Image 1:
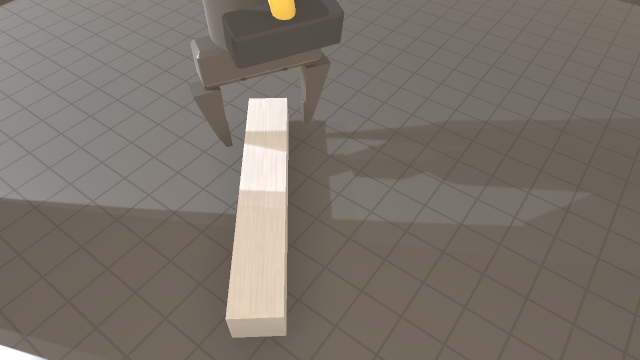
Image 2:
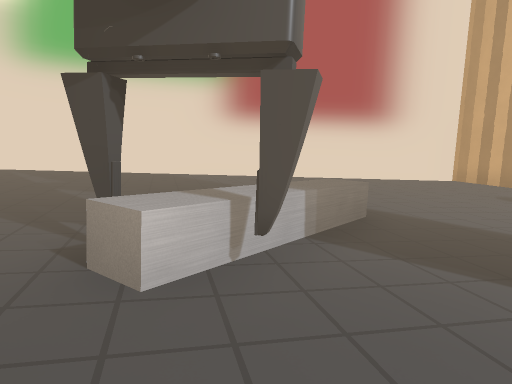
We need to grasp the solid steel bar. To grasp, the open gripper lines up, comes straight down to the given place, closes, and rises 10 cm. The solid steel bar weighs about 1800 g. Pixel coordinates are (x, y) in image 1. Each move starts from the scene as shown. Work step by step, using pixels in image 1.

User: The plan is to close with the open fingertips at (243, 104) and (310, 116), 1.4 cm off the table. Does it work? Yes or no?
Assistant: Way in: clear.
The fingers overlap it by 1.5 cm from their tips.
They meet a corner or a slope.
That's too steep for friction to hold.
Answer: No

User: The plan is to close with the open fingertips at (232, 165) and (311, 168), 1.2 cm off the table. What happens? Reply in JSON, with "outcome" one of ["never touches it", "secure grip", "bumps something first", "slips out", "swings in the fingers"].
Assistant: Way in: clear.
The fingers overlap it by 1.7 cm from their tips.
Width at the pads: 3.6 cm
Once gripped, the pads press on it head-on.
Weight: about 1800 g
Center of mass: (264, 196), 3.6 cm horizontally from the middle of where it's gripped
That's more twist than the pads can resist.
Answer: {"outcome": "swings in the fingers"}
